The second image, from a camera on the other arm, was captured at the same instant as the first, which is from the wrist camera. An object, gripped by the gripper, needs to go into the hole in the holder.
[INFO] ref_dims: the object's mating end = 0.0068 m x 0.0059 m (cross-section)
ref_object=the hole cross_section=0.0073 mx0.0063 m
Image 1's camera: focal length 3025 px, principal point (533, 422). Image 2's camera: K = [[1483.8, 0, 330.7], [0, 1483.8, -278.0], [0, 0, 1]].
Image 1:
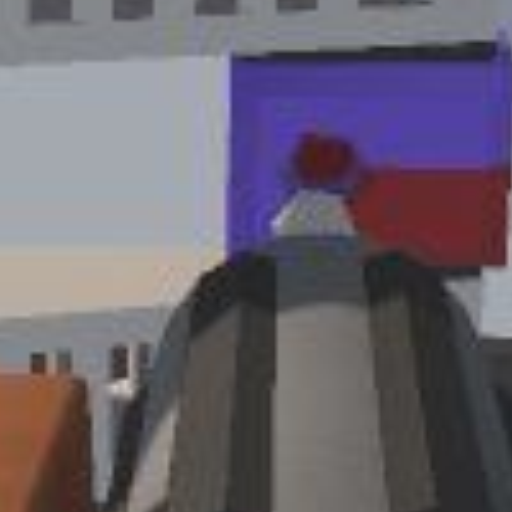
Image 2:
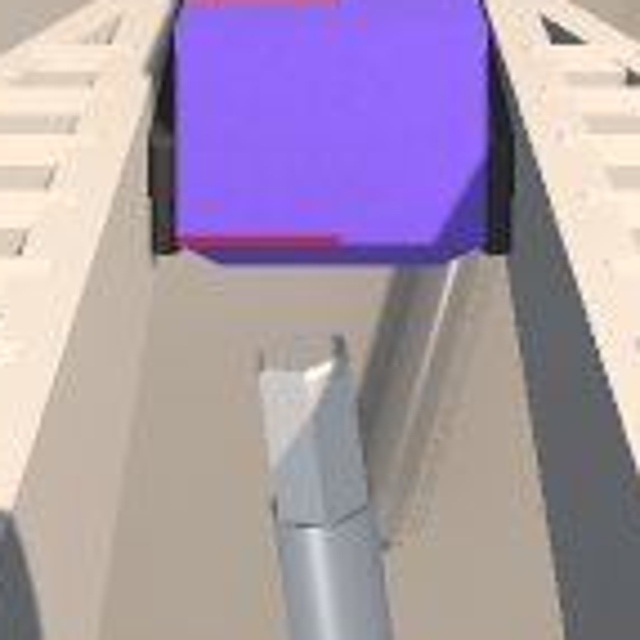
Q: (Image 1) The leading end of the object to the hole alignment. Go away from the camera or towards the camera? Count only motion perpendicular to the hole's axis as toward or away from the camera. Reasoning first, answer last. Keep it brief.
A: Image 1: tip at (314, 225), hole at (325, 177)
Image 2: tip at (301, 351), hole at (326, 225)
Let g be the gap along the axis, d the offset away from image 1's camera, and s the offset to the right in image 1
s ≈ -1.3 mm
In image 1 it looks 4.0 mm out along the axis: 0.32 g + 0.95 d + 0.01 s = 4.0
In image 2 it looks 7.8 mm out along the axis: 0.92 g - 0.05 d - 0.4 s = 7.8
Solving: g = 8.0 mm, d = 1.5 mm
Answer: Towards
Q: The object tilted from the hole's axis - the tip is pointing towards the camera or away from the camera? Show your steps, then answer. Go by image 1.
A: Tip at (314, 225)
50 mm back along its center line: (320, 373)
If it were straight, that would be at (337, 466)
The difference has a component of 91.0 px towards the camera
At about 13.26 px/mm, that's 91.0 / 13.26 = 6.9 mm
Its tail end leans asin(6.9 / 50) = 8° that way, so its tip points away from the camera
Answer: Away
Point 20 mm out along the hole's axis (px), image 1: (333, 256)
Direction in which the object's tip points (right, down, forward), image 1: [-0.08, -0.27, 0.96]
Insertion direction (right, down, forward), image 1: [-0.10, -0.39, 0.91]
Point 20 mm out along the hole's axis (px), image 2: (326, 513)
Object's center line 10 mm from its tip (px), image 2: (321, 497)
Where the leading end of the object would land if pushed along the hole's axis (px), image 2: (301, 232)
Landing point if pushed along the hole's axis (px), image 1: (311, 194)
